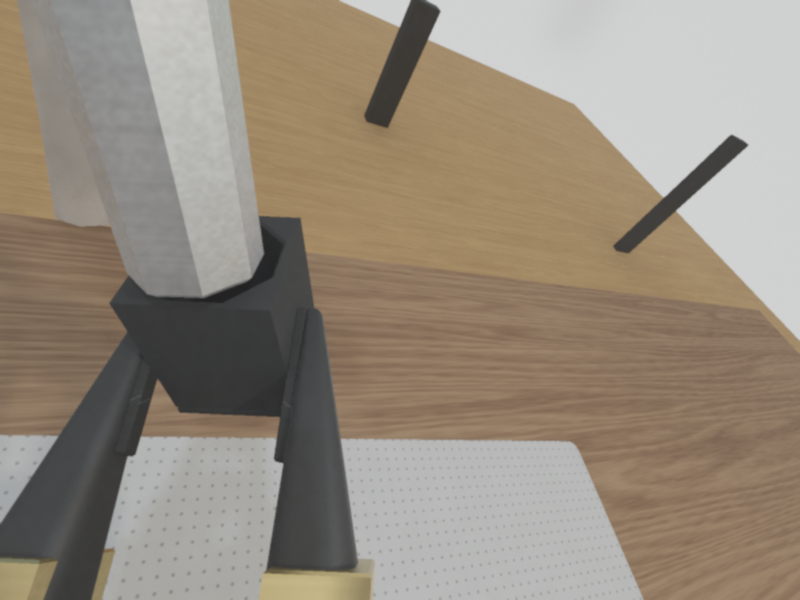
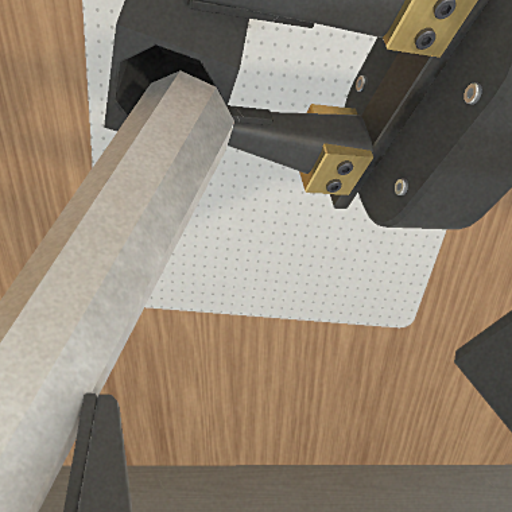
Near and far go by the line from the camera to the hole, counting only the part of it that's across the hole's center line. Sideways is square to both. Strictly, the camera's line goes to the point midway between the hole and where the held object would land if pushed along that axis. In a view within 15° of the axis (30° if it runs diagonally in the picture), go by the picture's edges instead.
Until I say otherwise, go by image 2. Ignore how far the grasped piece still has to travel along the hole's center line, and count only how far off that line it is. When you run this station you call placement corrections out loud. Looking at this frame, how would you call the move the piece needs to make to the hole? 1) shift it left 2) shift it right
1
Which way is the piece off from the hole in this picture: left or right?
right
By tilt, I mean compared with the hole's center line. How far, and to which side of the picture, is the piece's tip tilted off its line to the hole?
12° to the right
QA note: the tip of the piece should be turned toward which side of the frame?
Left
